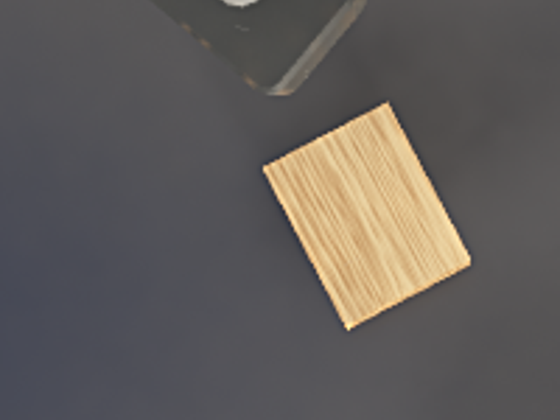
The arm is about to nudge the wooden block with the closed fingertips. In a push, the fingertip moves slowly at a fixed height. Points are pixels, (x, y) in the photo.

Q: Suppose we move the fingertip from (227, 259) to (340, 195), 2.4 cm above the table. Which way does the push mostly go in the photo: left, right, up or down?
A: right

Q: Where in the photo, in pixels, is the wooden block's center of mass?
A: (367, 217)

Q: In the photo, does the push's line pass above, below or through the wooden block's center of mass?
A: Above it

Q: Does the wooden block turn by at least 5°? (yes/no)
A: yes
